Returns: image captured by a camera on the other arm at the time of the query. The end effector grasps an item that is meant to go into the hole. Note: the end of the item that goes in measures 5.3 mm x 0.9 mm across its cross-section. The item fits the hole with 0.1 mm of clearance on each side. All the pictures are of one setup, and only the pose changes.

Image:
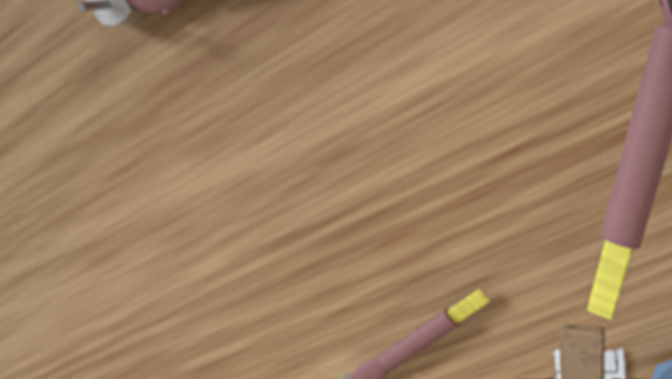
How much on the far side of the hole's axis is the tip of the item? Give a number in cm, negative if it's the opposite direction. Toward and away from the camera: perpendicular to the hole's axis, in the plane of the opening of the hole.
-0.1
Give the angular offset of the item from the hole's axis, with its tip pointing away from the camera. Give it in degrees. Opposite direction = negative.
2.3
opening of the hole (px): (582, 328)
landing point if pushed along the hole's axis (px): (599, 329)

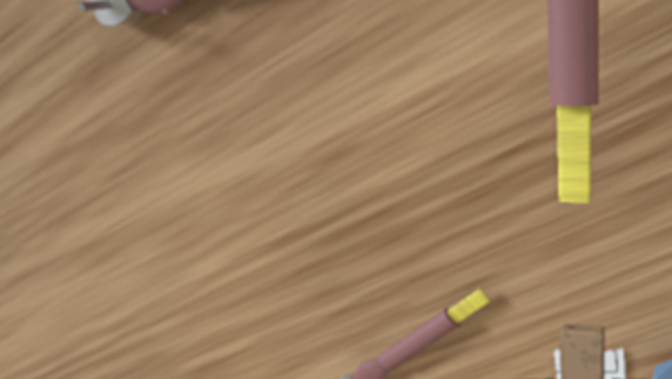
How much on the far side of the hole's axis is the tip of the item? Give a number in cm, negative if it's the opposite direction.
-0.6
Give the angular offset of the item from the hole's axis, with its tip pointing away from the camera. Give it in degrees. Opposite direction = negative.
0.0
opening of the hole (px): (582, 328)
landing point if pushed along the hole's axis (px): (576, 340)

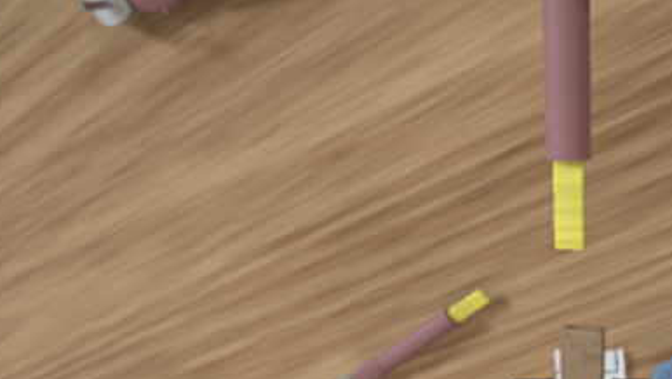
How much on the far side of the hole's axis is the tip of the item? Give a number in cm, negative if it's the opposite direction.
-0.3
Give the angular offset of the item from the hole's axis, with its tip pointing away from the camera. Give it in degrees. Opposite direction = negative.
-5.2
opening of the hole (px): (582, 328)
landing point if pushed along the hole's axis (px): (571, 334)

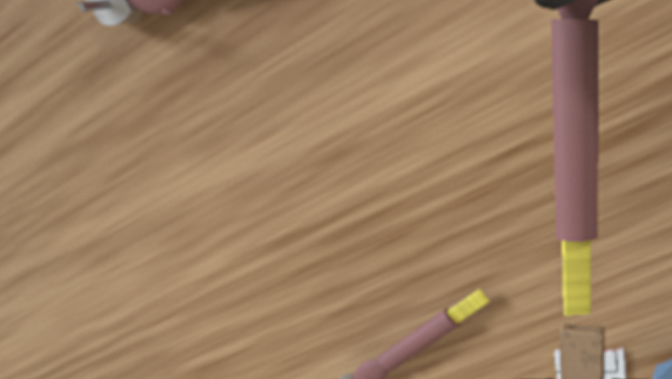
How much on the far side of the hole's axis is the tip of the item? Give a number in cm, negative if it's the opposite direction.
-0.1
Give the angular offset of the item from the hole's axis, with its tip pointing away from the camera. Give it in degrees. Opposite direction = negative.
0.0
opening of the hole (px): (582, 328)
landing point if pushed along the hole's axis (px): (577, 329)

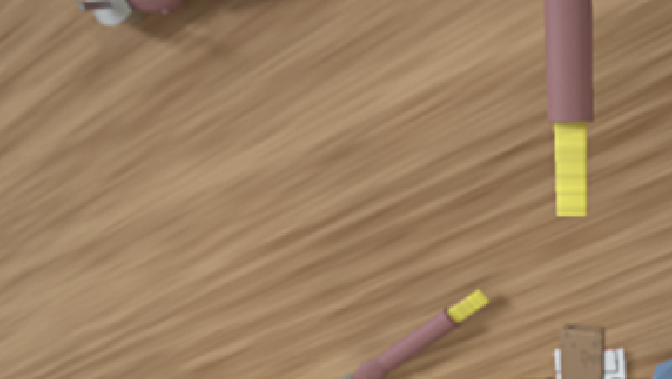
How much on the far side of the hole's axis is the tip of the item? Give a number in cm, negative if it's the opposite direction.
-0.3
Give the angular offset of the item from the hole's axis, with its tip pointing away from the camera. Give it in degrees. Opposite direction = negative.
-8.0
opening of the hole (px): (582, 328)
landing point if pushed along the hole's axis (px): (573, 334)

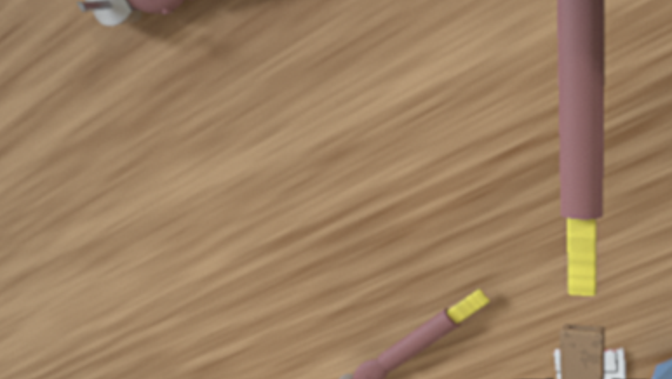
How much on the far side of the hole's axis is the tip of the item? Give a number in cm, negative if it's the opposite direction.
0.0
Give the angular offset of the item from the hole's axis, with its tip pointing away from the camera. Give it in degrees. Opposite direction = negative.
0.0
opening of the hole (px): (582, 328)
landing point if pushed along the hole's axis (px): (582, 328)
